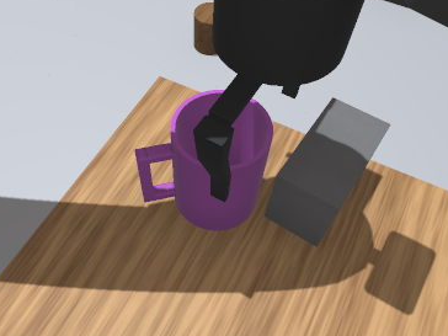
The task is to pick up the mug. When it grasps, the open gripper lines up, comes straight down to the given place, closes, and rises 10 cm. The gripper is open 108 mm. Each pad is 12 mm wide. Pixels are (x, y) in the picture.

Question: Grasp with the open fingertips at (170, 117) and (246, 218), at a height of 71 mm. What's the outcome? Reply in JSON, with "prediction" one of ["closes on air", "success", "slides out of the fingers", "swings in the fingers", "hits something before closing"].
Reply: {"prediction": "success"}
